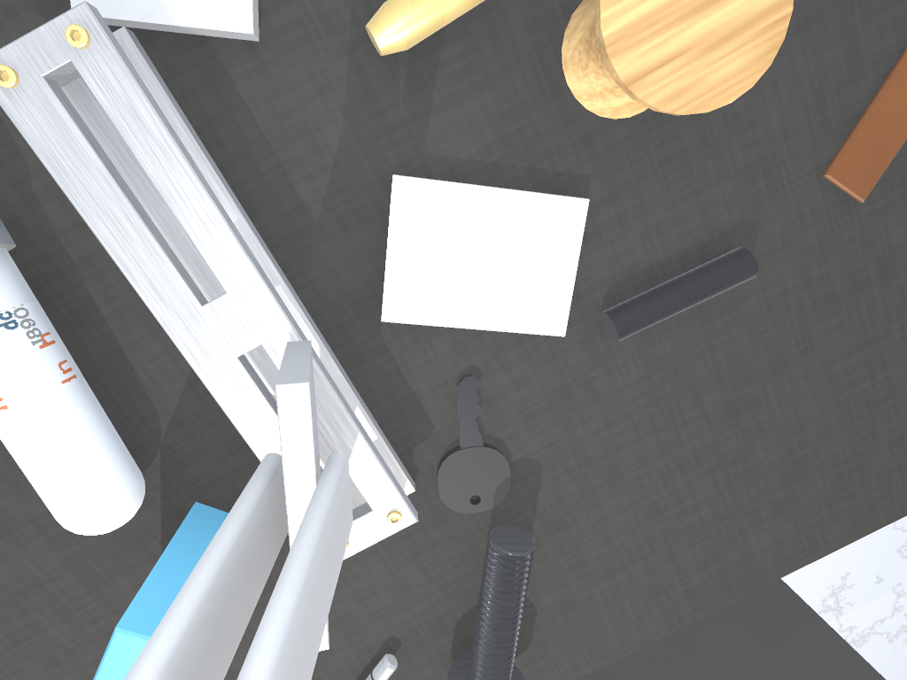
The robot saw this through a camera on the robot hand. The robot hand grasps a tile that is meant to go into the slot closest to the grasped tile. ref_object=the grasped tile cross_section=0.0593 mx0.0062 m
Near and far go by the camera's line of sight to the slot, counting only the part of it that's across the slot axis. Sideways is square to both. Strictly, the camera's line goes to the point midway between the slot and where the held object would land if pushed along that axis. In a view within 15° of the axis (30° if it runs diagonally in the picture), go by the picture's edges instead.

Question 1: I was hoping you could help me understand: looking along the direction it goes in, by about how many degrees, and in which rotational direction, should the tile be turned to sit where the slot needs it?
27.0° counterclockwise

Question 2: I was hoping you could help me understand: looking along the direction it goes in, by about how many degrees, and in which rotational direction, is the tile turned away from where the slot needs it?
27.0° clockwise

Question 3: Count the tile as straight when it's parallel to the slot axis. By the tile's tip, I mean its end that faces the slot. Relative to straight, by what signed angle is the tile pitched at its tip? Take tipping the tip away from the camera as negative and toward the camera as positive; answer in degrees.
-7.0°

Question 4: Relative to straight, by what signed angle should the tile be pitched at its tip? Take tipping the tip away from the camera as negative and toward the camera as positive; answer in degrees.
+7.0°

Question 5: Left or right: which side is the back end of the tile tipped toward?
Right
